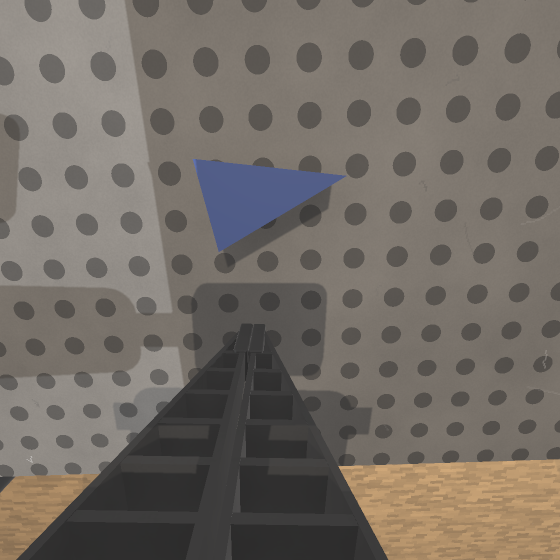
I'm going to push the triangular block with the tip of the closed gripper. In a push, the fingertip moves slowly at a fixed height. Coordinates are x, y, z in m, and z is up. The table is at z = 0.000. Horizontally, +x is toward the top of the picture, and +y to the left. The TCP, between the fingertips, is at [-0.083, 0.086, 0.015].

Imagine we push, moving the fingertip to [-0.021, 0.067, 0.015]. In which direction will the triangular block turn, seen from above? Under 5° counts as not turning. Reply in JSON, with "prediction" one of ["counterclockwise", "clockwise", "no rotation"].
{"prediction": "counterclockwise"}

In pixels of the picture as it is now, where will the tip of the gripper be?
[297, 189]

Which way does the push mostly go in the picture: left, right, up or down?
up

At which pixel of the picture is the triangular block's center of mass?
[255, 196]
